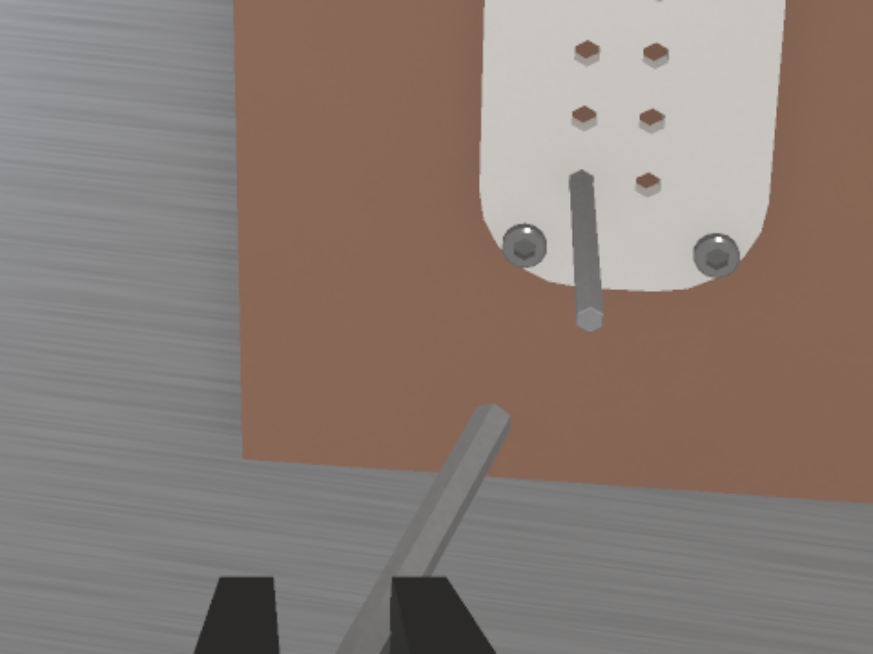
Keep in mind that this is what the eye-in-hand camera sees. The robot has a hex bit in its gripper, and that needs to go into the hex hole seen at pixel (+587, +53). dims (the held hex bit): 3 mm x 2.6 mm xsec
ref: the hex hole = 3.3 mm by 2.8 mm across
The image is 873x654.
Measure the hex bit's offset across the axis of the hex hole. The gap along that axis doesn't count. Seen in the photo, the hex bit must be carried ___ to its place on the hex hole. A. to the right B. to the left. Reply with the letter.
A

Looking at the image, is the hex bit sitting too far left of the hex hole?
Yes

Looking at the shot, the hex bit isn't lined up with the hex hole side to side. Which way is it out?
Left

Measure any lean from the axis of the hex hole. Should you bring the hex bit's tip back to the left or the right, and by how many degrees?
The left, 19°

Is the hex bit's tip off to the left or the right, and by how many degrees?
The right, 19°

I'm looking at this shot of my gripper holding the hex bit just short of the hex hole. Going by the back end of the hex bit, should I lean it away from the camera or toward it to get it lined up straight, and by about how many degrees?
Toward the camera, 7°

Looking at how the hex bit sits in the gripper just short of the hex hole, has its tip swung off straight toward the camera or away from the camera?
Its tip has swung 7° toward the camera.

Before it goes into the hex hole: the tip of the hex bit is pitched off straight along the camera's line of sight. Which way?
Toward the lens

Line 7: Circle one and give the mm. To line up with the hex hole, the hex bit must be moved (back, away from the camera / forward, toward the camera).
Back, away from the camera, 1 mm
